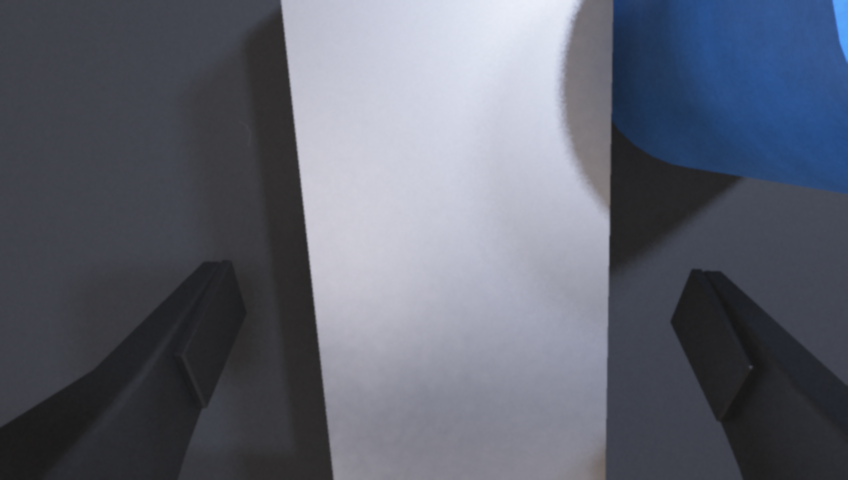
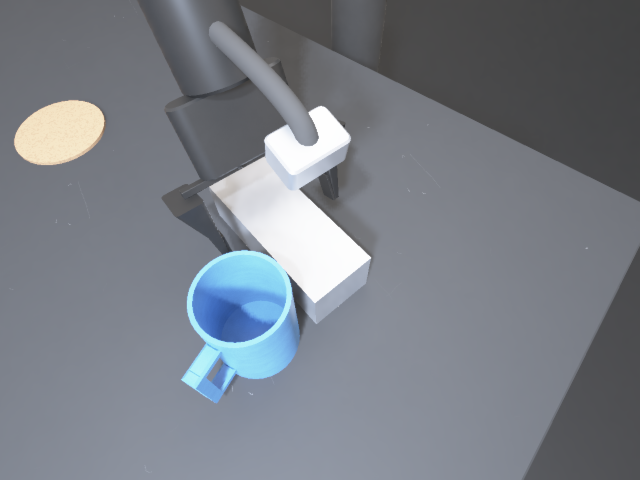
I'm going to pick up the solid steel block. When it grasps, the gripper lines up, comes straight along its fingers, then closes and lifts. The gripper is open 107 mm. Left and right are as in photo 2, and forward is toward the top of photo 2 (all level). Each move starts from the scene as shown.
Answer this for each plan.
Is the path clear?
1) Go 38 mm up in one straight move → Yes
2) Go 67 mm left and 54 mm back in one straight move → No
